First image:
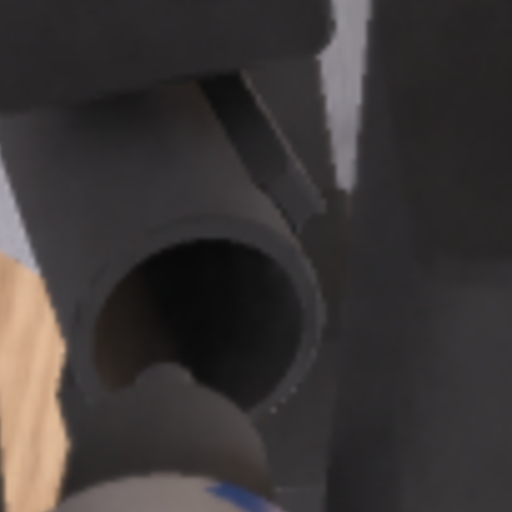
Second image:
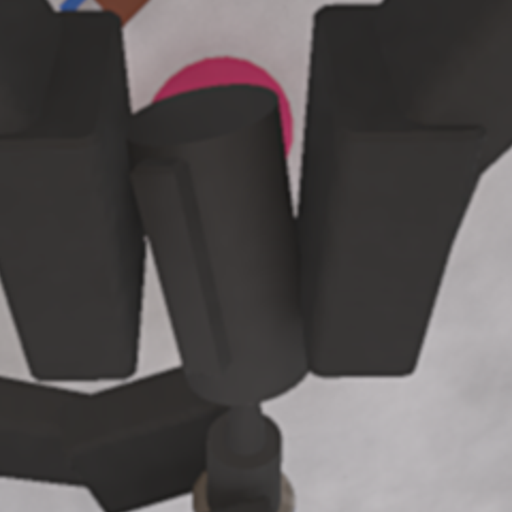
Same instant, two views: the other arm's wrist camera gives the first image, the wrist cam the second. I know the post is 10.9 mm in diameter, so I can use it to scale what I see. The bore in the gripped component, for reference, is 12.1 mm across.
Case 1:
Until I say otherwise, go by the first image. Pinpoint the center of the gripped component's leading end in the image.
(198, 338)
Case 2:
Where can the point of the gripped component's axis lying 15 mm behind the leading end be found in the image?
(143, 214)
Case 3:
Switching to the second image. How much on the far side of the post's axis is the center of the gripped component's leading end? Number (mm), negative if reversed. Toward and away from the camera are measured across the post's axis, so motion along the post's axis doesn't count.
-1.8
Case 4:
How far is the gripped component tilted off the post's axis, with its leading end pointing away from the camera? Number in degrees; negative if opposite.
-10.2
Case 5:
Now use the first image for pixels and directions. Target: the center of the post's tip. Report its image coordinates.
(165, 391)
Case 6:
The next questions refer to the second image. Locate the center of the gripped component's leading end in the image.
(249, 364)
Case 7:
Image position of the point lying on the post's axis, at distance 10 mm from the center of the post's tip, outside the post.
(247, 333)
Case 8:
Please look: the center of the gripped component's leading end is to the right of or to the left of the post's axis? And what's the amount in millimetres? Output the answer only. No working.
0.3 mm right
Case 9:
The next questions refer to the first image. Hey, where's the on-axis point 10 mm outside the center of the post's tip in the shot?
(165, 318)
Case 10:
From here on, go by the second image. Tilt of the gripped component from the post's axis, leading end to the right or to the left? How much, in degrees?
10.4 deg right
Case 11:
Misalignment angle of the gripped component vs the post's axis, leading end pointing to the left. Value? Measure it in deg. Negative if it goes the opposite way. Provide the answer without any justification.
-10.4
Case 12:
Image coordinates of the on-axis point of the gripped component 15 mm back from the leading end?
(226, 248)
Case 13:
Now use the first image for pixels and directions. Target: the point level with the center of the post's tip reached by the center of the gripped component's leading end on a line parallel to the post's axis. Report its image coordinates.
(200, 389)
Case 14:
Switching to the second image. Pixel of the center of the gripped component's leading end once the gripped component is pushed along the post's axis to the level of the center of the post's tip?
(248, 403)
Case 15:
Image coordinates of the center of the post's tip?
(246, 391)
